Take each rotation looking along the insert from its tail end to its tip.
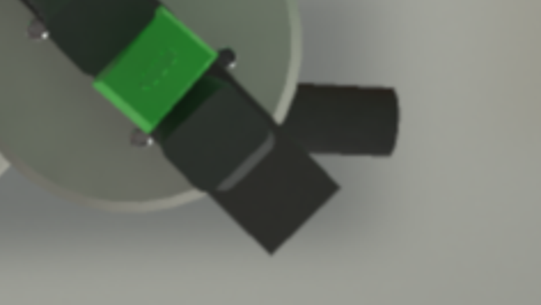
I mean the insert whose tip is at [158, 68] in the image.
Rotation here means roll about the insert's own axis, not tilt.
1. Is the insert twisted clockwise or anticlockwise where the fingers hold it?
clockwise
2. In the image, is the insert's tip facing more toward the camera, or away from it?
toward
